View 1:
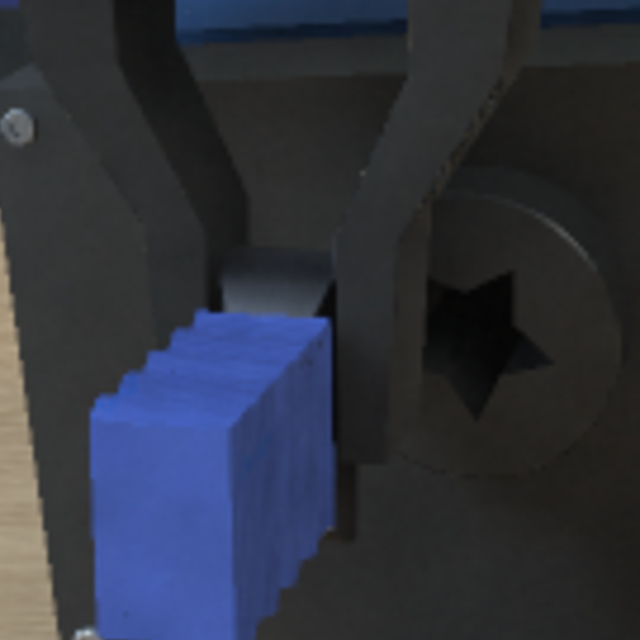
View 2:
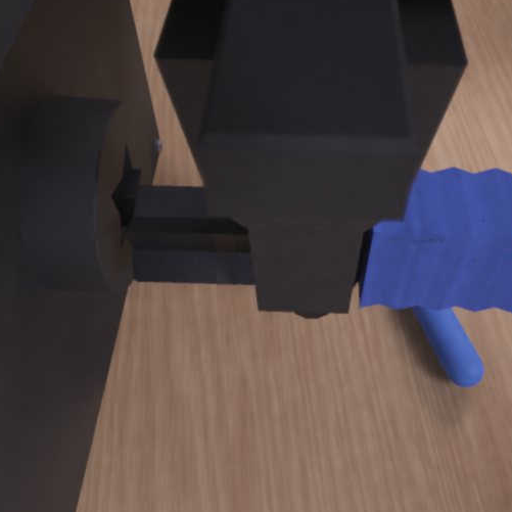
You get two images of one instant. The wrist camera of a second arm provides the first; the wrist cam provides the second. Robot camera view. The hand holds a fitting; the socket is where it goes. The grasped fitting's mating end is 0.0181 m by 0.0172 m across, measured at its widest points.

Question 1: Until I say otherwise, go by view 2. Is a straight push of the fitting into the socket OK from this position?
Not yet. Tilt the fitting's tail end 2° away from the viewer, pivoting on its tip. Turn it 4° anticlockwise, as seen from its tail end. Shift the fitting 7.1 mm toward the top of the picture and 12.0 mm away from the viewer. Then slide it straight in.
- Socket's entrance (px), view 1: (469, 338)
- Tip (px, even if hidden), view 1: (362, 313)
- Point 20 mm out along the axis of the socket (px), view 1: (435, 393)
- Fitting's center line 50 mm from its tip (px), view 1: (246, 441)
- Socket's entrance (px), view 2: (128, 197)
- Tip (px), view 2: (139, 233)
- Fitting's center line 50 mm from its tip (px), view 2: (401, 241)
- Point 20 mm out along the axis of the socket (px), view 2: (222, 203)
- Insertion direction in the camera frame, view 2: [-1.00, -0.06, -0.03]
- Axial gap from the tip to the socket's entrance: 5.8 mm
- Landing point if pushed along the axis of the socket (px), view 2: (108, 231)
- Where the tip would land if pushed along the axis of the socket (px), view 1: (373, 298)

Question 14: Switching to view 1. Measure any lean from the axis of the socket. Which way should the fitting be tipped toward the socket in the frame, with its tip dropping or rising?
rising

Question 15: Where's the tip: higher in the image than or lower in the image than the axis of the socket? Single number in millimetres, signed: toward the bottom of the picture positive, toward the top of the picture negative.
-4.5

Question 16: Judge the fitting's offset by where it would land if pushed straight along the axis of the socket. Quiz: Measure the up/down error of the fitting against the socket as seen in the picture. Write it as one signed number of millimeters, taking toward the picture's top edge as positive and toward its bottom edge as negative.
+4.5 mm
